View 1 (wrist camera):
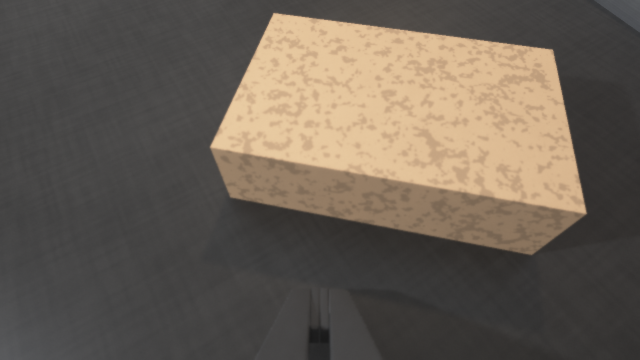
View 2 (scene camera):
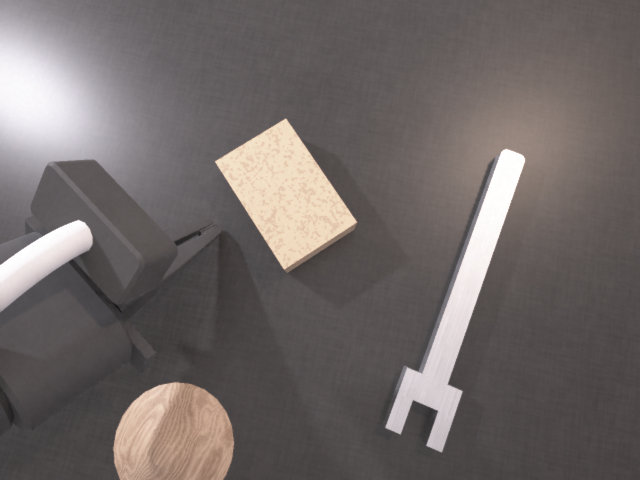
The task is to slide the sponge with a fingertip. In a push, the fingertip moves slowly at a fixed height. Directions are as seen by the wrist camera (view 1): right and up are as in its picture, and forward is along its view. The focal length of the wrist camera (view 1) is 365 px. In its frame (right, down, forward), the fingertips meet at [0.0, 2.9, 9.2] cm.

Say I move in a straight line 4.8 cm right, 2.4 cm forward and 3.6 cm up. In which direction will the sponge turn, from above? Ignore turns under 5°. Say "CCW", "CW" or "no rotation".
CCW
